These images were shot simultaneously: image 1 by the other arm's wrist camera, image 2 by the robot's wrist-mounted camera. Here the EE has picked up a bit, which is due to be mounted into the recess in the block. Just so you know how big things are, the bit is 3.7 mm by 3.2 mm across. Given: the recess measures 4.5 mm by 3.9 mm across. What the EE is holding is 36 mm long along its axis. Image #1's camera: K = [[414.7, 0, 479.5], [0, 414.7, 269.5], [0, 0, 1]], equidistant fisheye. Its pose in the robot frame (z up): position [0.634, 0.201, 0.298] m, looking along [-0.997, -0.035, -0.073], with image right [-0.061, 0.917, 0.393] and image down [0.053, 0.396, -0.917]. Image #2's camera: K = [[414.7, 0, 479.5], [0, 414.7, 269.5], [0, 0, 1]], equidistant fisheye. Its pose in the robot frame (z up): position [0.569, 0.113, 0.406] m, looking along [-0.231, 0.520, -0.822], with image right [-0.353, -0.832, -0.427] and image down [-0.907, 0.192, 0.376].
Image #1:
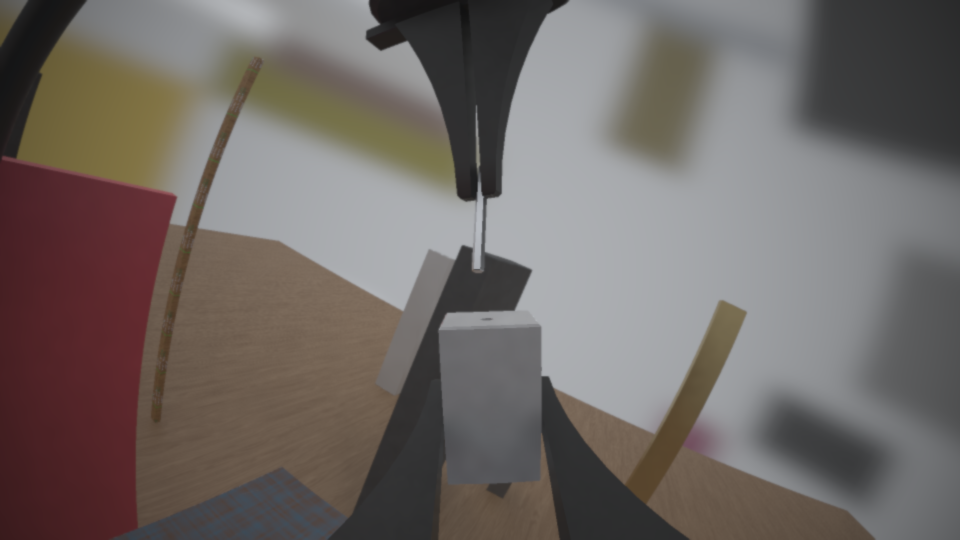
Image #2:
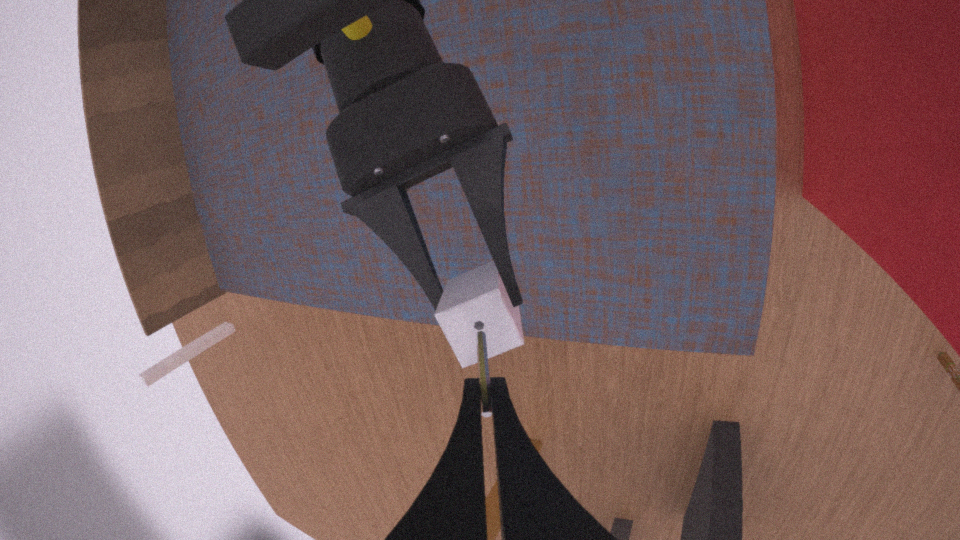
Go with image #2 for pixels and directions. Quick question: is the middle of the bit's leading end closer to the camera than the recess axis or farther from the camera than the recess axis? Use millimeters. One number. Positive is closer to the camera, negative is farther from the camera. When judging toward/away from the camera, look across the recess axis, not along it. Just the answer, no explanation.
3
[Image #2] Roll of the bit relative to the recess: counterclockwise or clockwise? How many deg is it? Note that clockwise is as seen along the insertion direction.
Can't tell exactly from this view: probably between 30° clockwise and 1° clockwise. A closer look or another angle would help.
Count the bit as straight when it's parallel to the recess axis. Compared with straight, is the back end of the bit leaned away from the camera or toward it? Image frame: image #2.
Away from the camera
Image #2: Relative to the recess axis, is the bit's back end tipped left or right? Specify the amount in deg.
Right, 7°
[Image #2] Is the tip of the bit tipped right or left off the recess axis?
Left
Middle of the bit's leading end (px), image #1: (477,271)
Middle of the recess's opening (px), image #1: (486,319)
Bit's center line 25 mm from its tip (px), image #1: (481,196)
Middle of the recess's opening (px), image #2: (479,325)
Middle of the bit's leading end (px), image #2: (480,333)
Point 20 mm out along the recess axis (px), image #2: (476,346)
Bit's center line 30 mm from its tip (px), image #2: (485,399)
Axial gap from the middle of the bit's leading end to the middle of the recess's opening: 15 mm
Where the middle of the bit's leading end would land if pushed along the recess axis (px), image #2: (481,319)
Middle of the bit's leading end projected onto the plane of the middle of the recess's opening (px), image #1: (479,320)
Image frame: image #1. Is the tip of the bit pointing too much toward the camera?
Yes
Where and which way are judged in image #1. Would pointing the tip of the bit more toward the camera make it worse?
Yes
